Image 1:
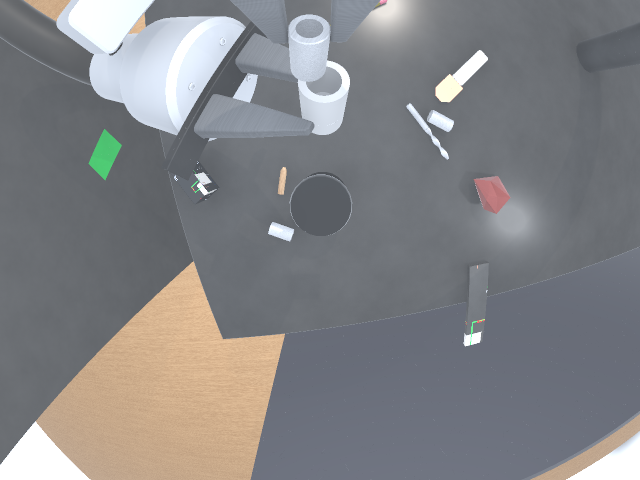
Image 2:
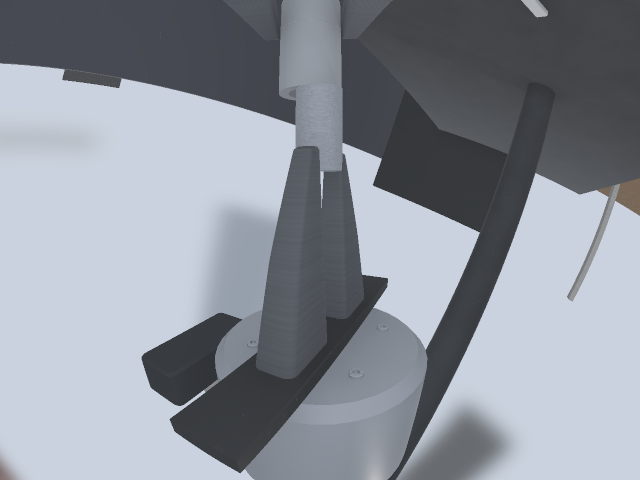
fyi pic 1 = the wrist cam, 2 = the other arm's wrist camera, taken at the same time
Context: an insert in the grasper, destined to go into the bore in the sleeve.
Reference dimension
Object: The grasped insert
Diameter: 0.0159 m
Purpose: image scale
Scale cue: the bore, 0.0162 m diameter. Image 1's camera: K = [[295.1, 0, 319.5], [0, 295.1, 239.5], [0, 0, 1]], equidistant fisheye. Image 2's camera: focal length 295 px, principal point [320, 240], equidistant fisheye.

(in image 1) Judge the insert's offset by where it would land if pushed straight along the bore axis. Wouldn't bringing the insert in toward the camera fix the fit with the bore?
Yes
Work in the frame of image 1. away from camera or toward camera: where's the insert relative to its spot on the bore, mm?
away from camera, 7.0 mm
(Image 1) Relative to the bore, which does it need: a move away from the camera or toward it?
toward
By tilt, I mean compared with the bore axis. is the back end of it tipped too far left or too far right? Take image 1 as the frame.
right
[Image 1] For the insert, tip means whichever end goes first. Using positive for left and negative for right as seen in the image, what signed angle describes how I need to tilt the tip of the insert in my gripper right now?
-2°
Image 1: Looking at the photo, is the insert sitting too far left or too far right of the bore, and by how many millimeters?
Too far left, 7.0 mm
